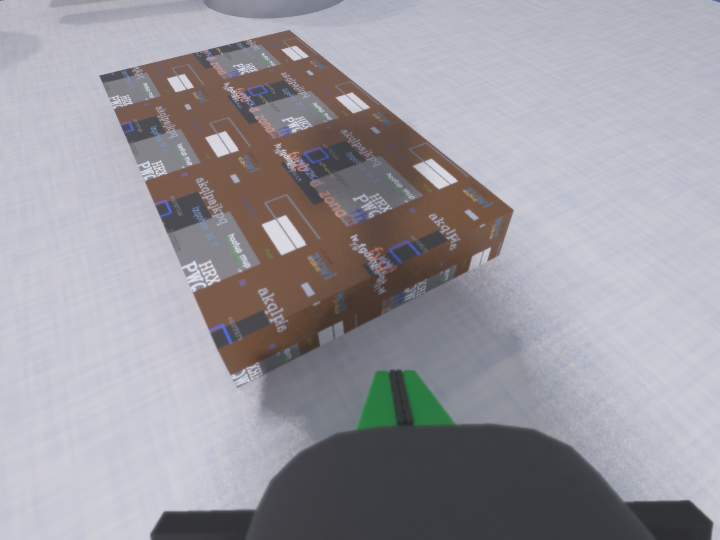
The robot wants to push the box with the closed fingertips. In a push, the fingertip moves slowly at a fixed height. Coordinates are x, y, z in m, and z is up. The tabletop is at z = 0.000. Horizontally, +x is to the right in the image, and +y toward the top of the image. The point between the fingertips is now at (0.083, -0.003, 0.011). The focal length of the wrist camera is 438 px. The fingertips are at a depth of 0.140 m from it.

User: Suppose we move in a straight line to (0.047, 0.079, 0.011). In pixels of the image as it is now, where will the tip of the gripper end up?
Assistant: (304, 216)

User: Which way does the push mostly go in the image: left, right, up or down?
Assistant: up

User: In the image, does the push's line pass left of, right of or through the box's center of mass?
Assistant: Through it

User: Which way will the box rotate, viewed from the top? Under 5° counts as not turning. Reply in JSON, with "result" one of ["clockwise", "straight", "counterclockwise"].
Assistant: {"result": "straight"}
